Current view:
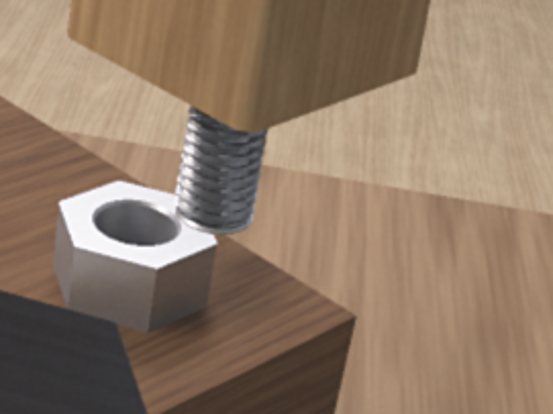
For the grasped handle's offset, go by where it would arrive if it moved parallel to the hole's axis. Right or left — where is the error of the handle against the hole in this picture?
Right
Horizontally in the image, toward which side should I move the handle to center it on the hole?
The left.
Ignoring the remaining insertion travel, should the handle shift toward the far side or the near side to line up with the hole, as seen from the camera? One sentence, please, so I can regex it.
It should shift toward the far side.
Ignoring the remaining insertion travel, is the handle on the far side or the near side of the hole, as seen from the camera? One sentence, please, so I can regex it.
It is on the near side.
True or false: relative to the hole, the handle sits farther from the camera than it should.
False
